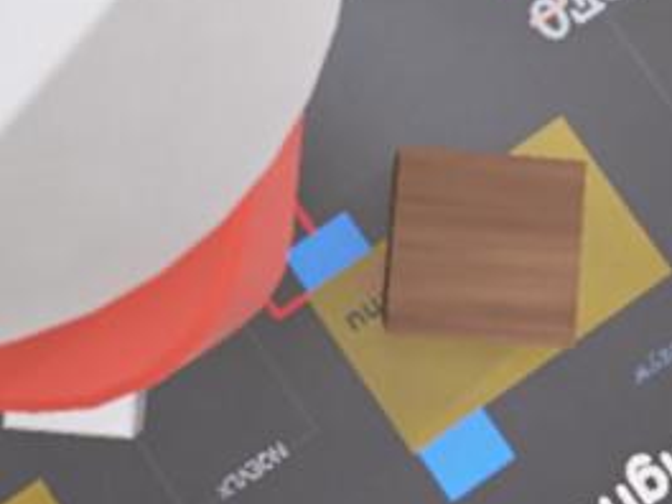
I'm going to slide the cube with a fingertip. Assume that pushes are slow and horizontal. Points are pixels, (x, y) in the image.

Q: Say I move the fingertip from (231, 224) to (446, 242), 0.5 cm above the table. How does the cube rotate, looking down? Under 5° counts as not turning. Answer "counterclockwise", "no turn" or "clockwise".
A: no turn

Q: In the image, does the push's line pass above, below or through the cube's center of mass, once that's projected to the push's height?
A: Through it

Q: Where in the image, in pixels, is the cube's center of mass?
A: (474, 246)
